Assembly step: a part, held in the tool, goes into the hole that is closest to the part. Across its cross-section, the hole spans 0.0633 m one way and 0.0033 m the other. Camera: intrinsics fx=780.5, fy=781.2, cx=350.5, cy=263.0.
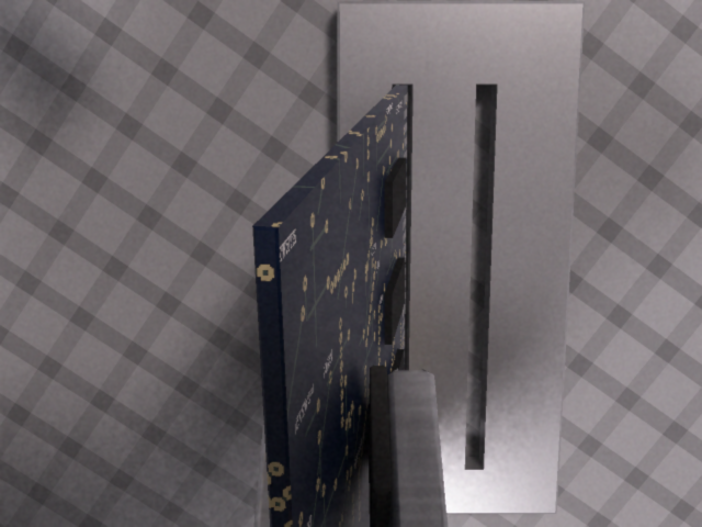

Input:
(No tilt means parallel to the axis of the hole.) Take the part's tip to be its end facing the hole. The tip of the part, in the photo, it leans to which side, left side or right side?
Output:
right
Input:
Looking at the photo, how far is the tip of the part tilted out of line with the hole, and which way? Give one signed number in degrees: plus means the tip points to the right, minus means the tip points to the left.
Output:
10°
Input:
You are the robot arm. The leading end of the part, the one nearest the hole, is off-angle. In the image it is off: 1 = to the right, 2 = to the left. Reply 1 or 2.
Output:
1
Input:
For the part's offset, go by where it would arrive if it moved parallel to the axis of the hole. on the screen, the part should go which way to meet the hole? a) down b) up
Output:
a
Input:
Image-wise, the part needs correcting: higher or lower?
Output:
Lower
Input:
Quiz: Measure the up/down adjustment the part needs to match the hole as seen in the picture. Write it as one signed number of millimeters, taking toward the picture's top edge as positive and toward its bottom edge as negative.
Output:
-0.7 mm
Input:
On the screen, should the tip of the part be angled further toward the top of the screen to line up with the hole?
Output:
No
